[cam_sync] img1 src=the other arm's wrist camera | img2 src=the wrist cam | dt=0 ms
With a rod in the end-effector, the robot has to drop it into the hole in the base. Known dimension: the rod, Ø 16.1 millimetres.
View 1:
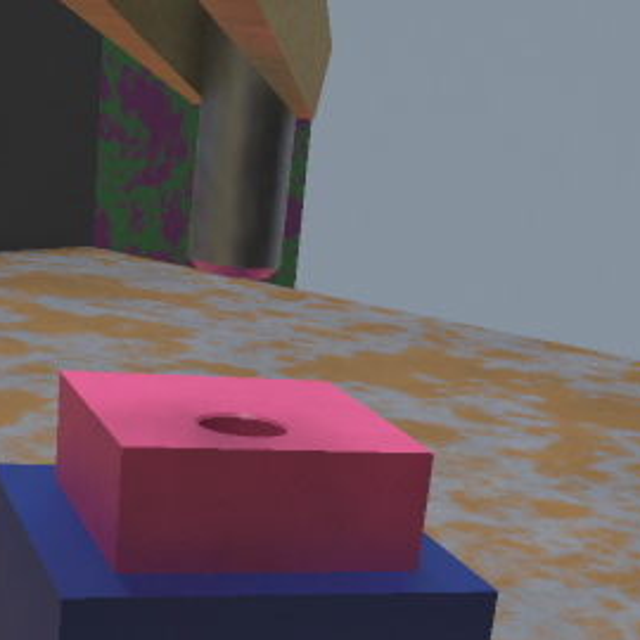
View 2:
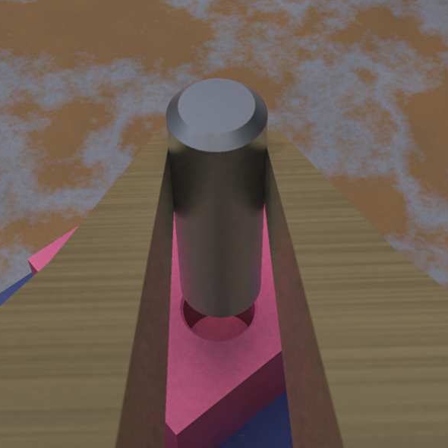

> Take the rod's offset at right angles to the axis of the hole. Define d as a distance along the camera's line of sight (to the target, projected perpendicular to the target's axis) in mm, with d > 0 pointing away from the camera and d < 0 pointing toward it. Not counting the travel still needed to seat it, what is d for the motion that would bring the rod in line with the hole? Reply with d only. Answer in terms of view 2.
13.2
